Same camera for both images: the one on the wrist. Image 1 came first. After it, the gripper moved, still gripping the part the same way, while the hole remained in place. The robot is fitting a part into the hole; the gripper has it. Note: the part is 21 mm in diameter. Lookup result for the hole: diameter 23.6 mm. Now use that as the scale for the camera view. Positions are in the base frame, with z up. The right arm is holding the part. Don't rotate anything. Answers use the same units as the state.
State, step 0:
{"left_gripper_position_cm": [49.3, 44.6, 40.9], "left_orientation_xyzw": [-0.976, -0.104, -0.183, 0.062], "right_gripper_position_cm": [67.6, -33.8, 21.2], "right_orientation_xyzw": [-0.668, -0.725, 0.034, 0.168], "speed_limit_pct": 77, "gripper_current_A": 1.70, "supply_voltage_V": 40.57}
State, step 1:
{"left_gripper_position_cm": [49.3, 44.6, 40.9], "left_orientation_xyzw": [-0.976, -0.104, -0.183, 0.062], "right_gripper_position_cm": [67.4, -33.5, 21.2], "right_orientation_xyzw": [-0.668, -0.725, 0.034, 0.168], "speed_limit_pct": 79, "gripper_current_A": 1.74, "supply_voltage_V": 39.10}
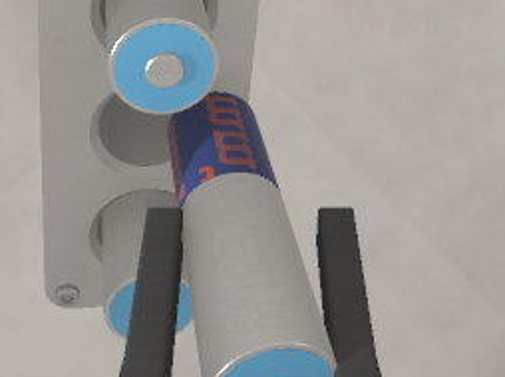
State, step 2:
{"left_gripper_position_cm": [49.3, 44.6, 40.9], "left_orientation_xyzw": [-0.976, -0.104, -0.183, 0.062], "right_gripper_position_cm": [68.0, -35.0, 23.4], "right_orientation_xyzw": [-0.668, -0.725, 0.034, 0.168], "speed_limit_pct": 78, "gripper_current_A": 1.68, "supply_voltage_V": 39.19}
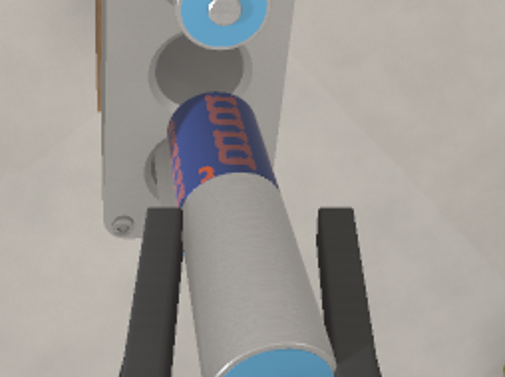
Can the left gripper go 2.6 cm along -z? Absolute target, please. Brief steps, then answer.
Now at [49.3, 44.6, 40.9]
Move by [0.0, 0.0, -2.6]
x: 49.3 + 0.0 = 49.3
y: 44.6 + 0.0 = 44.6
z: 40.9 - 2.6 = 38.3
So: [49.3, 44.6, 38.3]

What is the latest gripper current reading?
1.68 A
